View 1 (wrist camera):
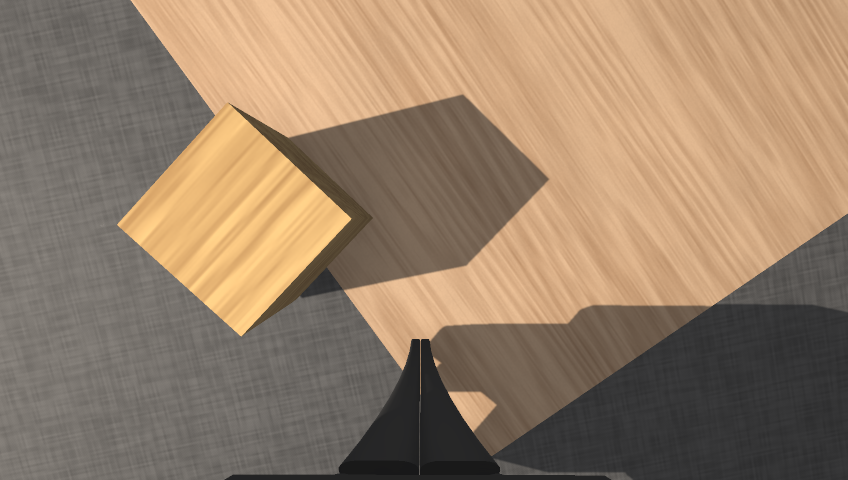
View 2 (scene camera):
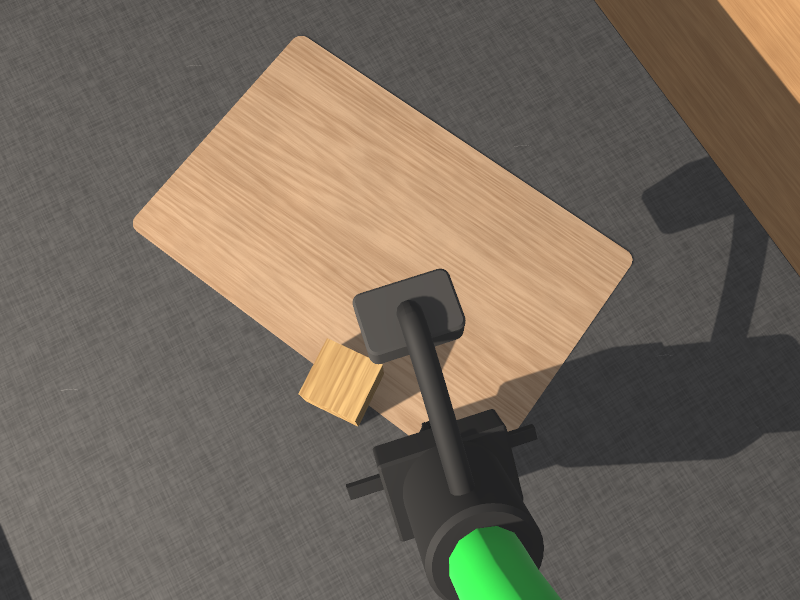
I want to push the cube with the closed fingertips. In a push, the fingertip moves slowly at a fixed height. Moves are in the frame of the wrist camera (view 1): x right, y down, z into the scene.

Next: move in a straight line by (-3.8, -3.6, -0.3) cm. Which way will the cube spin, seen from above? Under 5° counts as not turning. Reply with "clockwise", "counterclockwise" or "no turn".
no turn

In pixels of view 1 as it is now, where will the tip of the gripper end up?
(316, 247)

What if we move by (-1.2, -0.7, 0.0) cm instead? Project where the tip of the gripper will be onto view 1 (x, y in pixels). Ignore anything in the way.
(388, 328)
